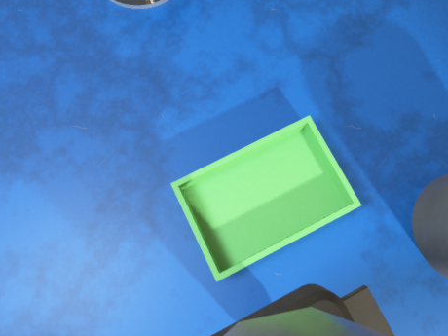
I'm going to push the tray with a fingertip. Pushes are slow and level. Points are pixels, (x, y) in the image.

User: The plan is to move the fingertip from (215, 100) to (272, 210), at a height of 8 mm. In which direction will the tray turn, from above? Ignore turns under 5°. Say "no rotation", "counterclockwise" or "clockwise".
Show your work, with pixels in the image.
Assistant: In the image, it goes mostly down.
The center of mass is at (264, 196).
The push's line passes through the center of mass.
Pushing down, through the center of mass, slides it with almost no turn.
Answer: no rotation
